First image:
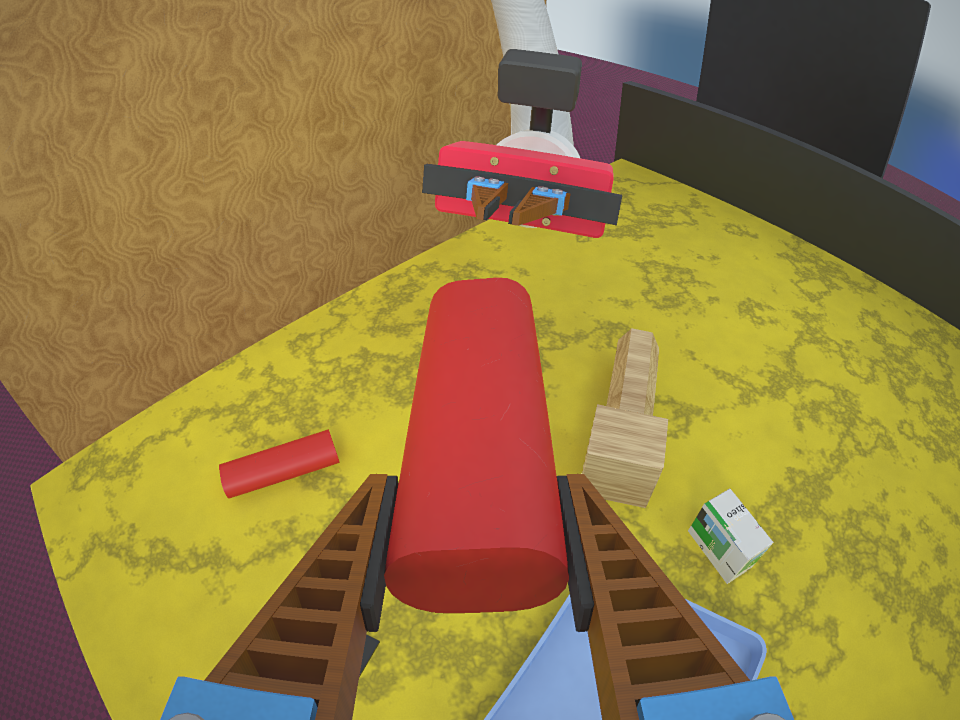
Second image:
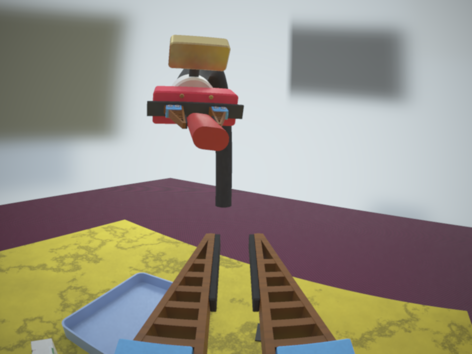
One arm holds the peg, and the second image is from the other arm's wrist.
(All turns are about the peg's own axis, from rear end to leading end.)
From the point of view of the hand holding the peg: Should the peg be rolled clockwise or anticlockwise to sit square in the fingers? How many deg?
5° clockwise
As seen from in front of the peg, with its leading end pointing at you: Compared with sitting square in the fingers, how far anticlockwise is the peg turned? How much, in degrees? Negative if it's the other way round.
-5
